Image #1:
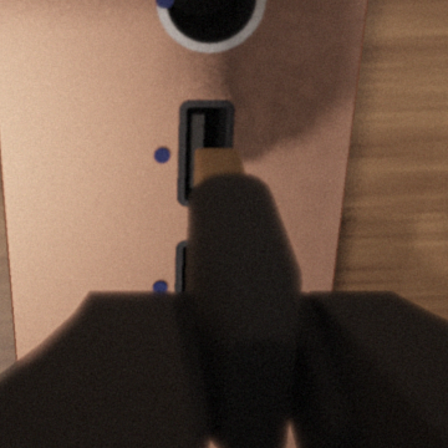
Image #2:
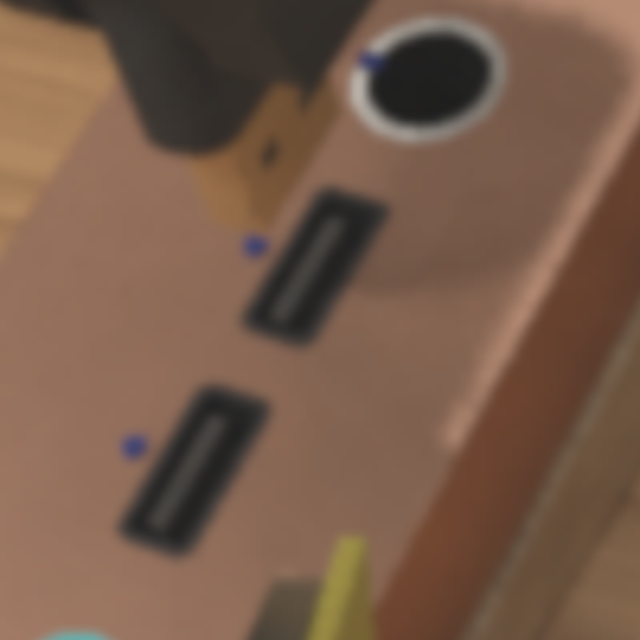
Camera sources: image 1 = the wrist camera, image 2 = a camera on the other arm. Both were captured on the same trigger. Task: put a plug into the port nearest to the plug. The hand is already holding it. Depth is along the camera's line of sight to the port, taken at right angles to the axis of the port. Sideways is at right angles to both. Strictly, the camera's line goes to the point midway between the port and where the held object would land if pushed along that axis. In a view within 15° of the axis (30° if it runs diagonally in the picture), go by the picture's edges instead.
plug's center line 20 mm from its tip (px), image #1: (237, 309)
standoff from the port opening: 12.1 mm
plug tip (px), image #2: (278, 167)
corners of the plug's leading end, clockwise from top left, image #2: (291, 96), (345, 111), (265, 240), (211, 223)
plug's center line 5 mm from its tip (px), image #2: (262, 123)
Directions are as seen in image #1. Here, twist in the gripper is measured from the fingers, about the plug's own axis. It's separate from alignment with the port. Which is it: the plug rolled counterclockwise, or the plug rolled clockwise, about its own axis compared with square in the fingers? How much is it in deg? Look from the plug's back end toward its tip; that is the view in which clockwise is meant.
0°
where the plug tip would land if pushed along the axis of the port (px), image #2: (315, 265)
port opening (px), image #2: (315, 265)
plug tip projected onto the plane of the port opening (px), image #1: (205, 154)
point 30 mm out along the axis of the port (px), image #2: (218, 3)
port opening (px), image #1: (205, 154)
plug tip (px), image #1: (214, 200)
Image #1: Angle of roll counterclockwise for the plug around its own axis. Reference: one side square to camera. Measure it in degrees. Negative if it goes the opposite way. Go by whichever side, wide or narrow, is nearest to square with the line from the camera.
-13
